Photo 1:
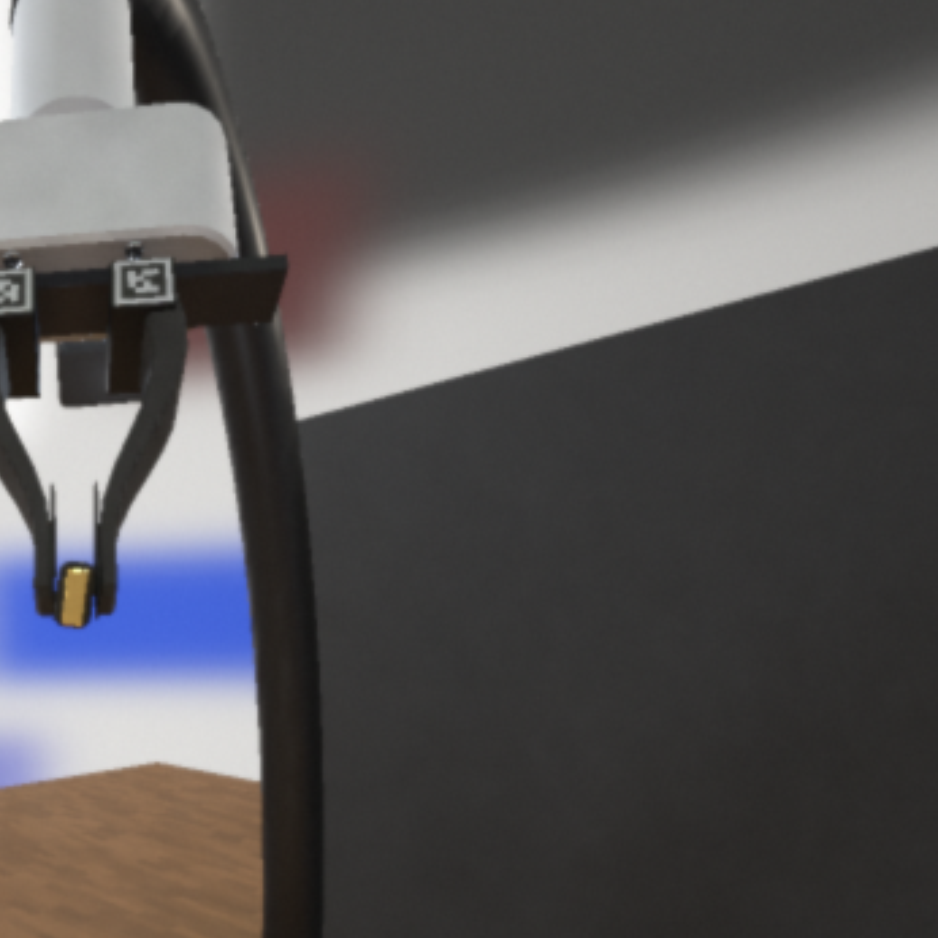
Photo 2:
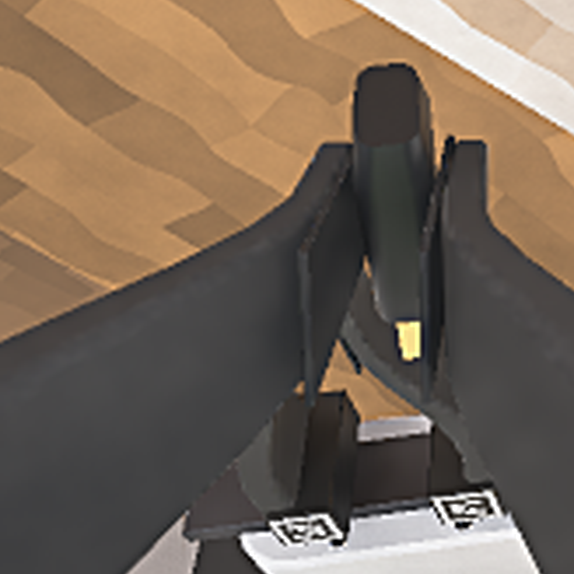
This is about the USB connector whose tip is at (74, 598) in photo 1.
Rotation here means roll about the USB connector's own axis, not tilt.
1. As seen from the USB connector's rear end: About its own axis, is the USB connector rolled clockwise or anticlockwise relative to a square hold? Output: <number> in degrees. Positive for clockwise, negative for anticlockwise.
-8
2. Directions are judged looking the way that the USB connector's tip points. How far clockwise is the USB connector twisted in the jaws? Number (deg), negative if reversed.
-8
